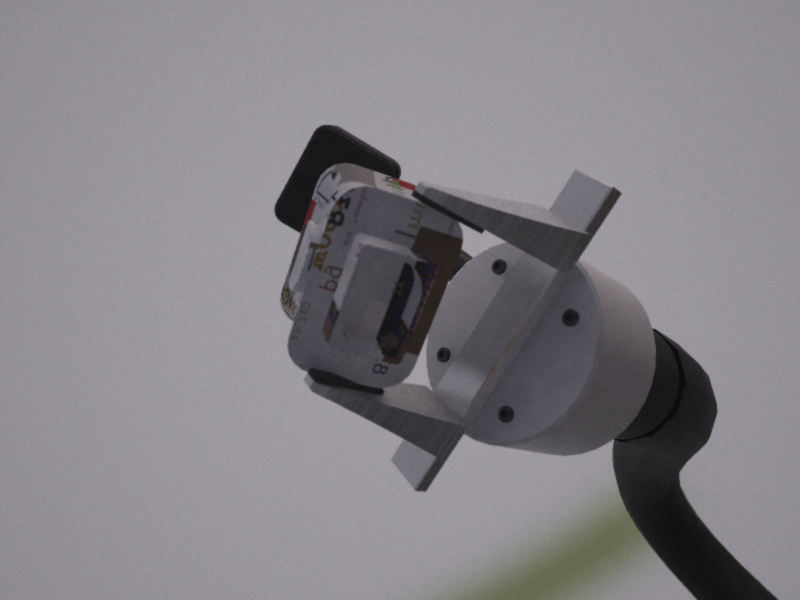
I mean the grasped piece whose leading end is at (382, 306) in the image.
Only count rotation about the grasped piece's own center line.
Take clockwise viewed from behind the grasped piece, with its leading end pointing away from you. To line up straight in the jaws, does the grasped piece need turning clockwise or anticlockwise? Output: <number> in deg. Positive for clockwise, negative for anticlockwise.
-11
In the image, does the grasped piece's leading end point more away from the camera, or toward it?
toward
